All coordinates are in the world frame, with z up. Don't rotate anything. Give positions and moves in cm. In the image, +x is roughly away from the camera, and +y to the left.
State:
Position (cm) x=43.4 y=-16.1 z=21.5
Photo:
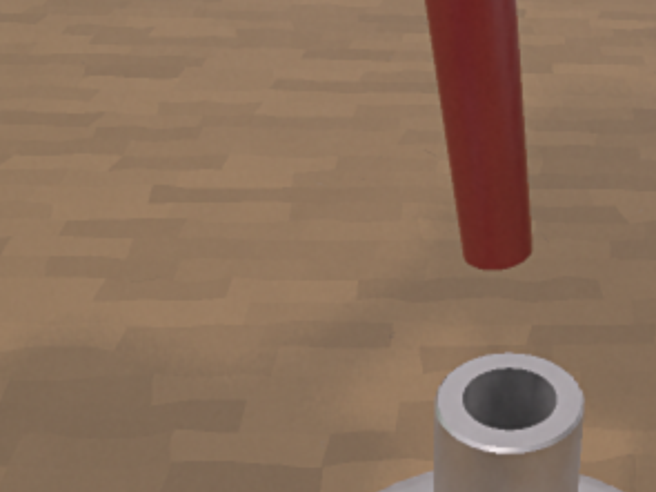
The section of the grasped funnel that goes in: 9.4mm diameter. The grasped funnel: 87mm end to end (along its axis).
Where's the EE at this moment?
x=43.4 y=-16.1 z=21.5
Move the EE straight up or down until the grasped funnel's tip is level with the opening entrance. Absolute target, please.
x=43.4 y=-16.1 z=19.4
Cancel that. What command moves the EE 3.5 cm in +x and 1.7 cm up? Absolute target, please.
x=46.9 y=-16.1 z=23.2
